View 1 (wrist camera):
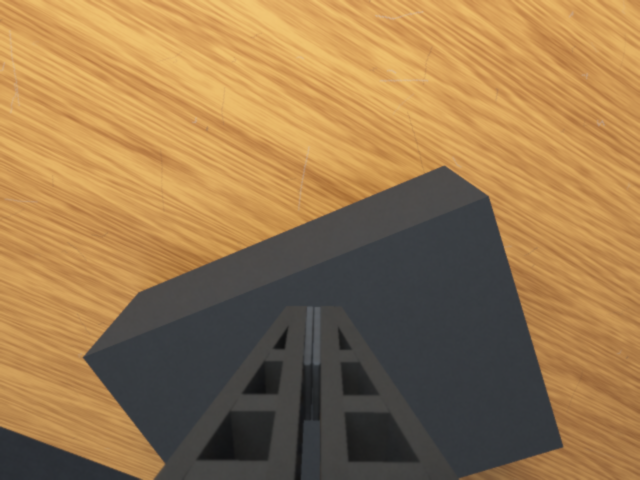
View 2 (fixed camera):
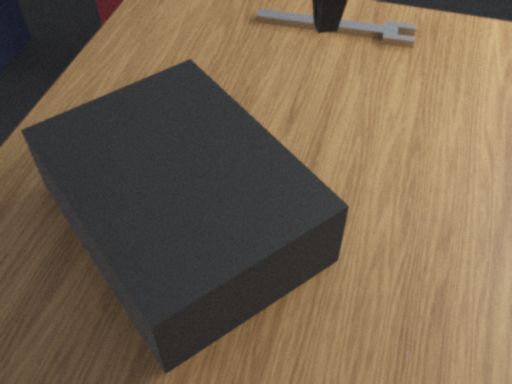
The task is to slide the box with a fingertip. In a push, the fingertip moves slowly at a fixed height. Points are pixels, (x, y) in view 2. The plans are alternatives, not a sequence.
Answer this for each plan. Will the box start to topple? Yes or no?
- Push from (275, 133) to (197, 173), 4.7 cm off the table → No
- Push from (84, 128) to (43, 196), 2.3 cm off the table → No
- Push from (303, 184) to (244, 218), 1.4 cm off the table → No
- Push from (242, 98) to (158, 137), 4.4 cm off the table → No
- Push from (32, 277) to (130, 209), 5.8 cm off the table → No
